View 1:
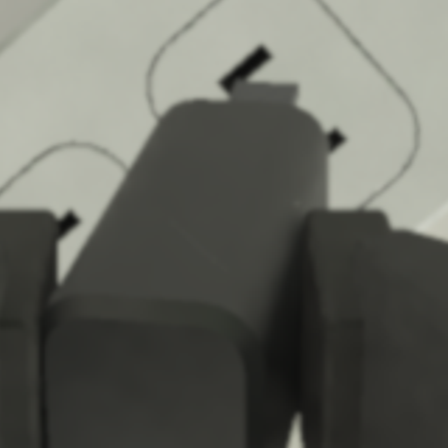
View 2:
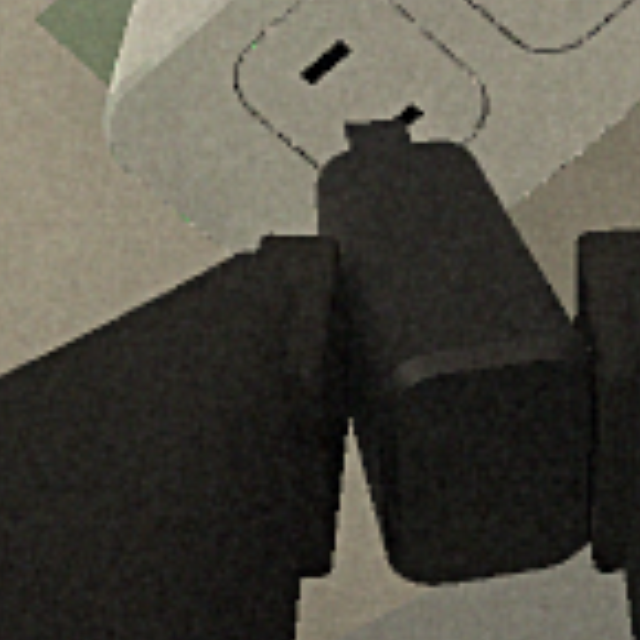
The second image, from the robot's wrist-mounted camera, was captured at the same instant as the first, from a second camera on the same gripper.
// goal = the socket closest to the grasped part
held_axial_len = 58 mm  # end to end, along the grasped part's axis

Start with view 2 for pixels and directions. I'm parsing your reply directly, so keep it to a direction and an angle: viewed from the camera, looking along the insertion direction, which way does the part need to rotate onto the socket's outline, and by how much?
counterclockwise 42°
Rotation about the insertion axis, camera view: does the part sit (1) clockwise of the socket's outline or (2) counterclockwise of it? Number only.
1
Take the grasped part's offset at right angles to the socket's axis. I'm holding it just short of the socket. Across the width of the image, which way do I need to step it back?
To the left.
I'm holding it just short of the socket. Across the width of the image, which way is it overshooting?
To the right.
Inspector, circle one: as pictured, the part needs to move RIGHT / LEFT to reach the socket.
Left
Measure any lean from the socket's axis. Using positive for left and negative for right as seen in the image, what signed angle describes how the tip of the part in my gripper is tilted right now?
6°
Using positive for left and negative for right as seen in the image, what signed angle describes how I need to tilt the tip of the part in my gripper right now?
-6°
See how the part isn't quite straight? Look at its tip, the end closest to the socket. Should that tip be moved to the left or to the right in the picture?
Right
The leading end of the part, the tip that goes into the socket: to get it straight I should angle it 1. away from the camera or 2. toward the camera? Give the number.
2
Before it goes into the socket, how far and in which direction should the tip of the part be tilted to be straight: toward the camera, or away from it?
9° toward the camera
